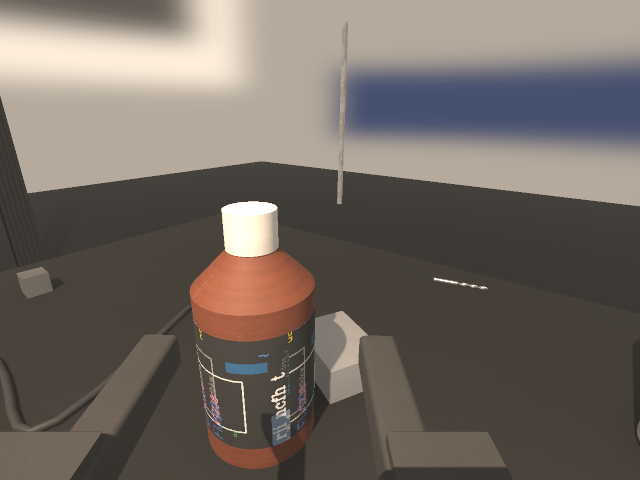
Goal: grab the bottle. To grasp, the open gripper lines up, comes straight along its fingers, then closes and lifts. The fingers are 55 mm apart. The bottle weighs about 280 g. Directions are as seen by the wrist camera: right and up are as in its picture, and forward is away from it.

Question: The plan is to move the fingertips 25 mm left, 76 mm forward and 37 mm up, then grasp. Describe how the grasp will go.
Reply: It's held firmly, and lifts cleanly.

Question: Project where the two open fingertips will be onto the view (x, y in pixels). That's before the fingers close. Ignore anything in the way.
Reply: [190, 233] and [295, 234]

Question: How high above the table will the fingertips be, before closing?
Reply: 128 mm

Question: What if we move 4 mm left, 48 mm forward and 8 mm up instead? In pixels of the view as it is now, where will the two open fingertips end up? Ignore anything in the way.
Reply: [213, 298] and [336, 299]

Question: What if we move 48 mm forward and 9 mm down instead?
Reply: [223, 335] and [346, 336]
